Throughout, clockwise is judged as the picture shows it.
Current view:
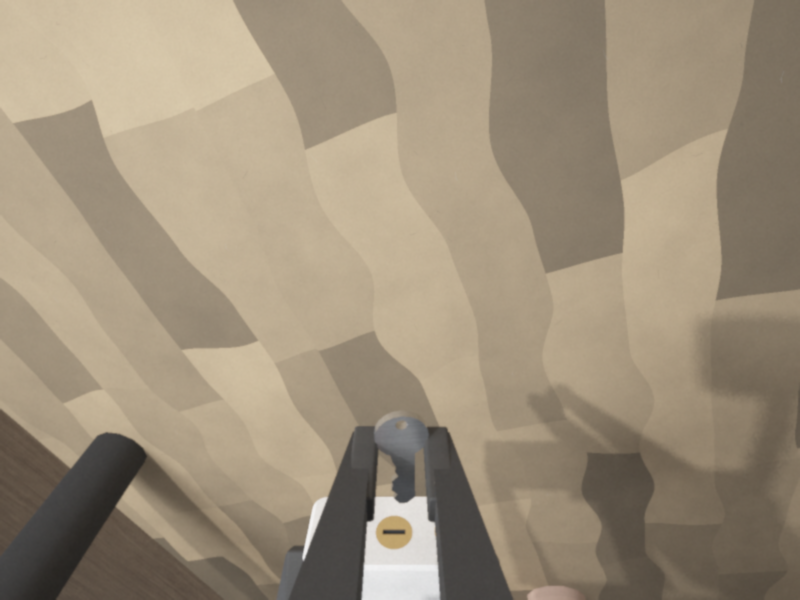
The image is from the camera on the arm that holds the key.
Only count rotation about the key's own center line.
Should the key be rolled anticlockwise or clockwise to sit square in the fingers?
Clockwise
